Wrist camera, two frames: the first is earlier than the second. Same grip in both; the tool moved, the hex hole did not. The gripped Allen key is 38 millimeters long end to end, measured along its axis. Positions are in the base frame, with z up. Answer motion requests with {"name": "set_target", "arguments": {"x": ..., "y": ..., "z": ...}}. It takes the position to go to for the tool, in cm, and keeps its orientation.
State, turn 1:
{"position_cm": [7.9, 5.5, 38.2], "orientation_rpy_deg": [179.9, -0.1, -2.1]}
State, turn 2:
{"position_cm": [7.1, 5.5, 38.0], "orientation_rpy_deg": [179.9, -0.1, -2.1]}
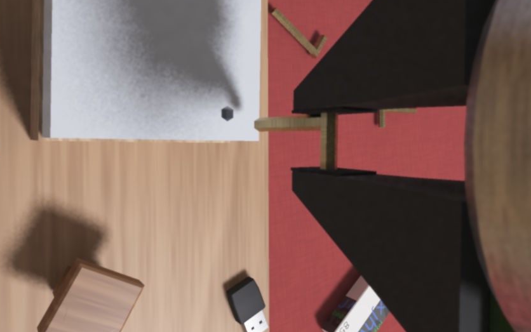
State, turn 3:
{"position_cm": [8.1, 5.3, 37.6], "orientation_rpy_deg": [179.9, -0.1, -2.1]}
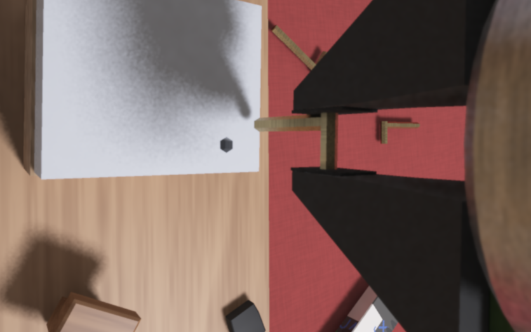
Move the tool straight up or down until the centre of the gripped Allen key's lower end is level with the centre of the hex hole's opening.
{"name": "set_target", "arguments": {"x": 8.1, "y": 5.3, "z": 37.0}}
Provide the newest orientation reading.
[179.9, -0.1, -2.1]
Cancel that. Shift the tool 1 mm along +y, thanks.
{"name": "set_target", "arguments": {"x": 8.1, "y": 5.4, "z": 37.6}}
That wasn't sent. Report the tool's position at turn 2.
[7.1, 5.5, 38.0]
